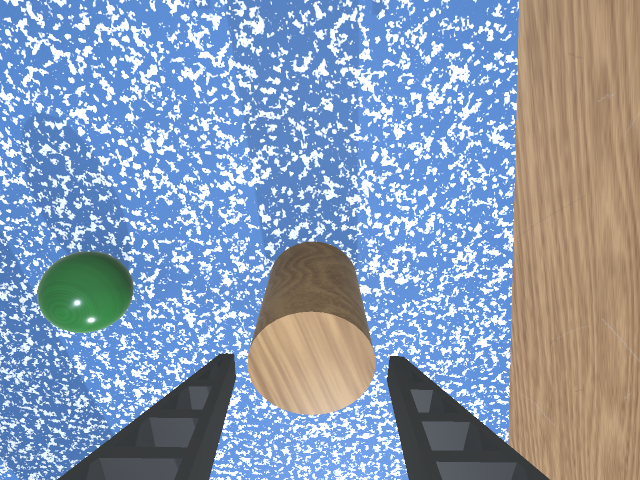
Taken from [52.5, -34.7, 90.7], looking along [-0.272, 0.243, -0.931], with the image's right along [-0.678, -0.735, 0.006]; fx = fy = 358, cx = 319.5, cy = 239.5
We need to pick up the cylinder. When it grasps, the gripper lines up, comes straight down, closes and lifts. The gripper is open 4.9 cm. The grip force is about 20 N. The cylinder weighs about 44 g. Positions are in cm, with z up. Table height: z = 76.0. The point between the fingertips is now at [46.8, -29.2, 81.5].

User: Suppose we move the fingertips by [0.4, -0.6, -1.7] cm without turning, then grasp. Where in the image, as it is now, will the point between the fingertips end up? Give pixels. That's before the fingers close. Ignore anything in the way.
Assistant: [316, 318]

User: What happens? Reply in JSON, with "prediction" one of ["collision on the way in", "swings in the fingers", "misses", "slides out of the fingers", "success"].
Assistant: {"prediction": "success"}

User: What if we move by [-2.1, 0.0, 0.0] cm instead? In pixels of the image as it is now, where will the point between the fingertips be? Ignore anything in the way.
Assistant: [355, 403]
